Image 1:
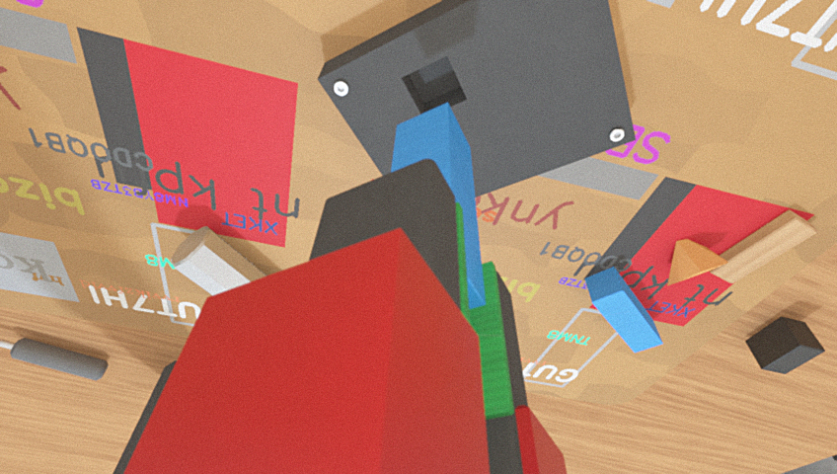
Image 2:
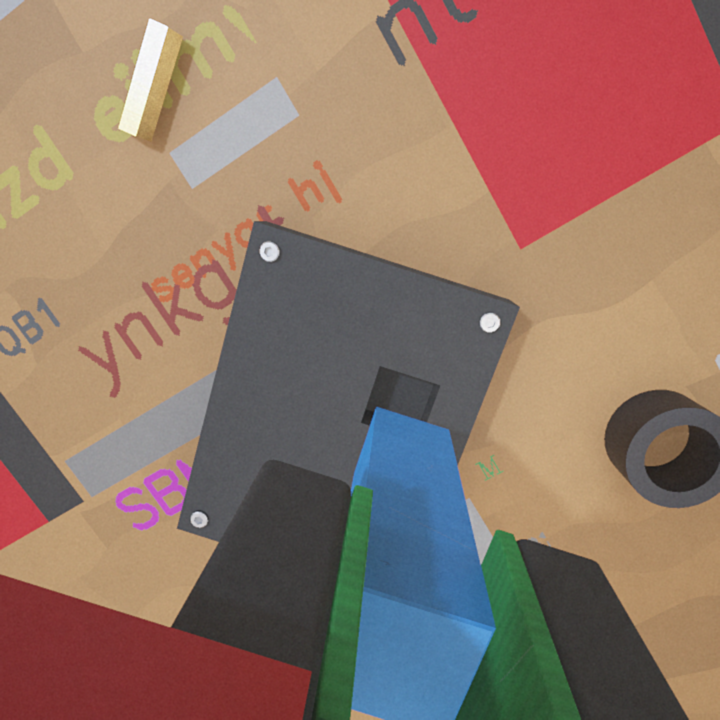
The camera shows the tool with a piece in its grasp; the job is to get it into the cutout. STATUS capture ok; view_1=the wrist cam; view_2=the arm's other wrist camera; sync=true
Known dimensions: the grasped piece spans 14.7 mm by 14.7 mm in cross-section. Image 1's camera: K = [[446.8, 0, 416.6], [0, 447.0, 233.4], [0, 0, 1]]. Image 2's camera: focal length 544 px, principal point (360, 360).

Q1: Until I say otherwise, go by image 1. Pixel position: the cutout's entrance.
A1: (434, 88)

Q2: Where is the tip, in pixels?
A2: (434, 135)

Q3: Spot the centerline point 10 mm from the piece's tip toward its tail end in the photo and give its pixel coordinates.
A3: (434, 156)

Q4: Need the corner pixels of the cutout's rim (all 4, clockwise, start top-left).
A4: (401, 77), (447, 55), (467, 99), (423, 118)

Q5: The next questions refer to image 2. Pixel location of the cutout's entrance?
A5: (400, 404)

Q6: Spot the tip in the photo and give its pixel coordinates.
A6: (400, 451)

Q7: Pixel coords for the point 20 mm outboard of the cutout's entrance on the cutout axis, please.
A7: (400, 435)

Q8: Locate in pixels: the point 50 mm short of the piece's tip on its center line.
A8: (401, 639)

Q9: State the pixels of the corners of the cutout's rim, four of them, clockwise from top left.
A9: (379, 365), (440, 385), (419, 441), (360, 422)

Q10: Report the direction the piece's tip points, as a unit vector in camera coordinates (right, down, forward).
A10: [0.07, -0.24, 0.97]

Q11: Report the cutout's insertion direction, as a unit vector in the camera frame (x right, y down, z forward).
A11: [0.07, -0.24, 0.97]

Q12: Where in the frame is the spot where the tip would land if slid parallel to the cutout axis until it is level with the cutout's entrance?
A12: (400, 404)

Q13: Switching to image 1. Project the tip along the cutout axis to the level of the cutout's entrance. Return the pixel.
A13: (434, 88)

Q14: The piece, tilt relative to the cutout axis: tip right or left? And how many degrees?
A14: 0°

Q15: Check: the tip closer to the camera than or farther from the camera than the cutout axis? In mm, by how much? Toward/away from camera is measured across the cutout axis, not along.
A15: closer, 0.2 mm

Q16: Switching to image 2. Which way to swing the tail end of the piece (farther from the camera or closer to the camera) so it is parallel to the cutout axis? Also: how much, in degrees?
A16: 0°

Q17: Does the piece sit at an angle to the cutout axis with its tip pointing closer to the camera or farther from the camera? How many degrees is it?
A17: 0°
